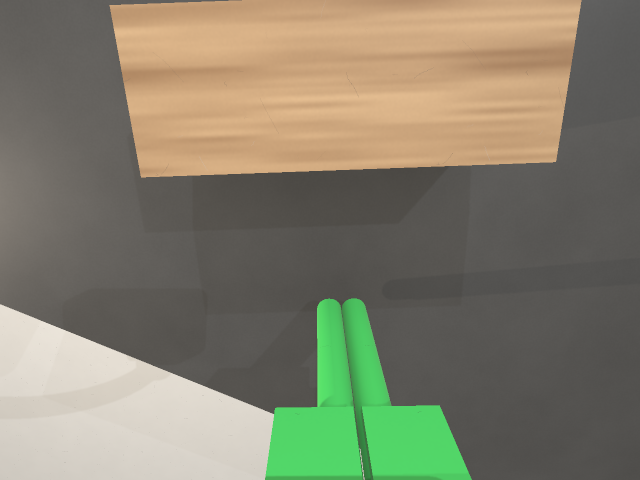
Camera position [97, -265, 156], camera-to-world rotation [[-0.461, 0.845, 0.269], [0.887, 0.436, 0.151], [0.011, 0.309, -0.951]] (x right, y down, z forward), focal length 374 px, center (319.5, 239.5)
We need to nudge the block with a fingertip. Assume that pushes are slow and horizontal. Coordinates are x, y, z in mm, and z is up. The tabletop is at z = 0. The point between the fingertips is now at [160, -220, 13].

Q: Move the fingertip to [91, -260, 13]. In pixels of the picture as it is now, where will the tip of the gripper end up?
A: [335, 109]

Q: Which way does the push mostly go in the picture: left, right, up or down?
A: up

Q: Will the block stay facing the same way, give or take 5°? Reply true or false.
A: true

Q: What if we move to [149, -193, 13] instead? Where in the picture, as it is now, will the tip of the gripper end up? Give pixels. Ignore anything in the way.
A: [407, 312]

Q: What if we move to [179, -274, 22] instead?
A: [199, 300]
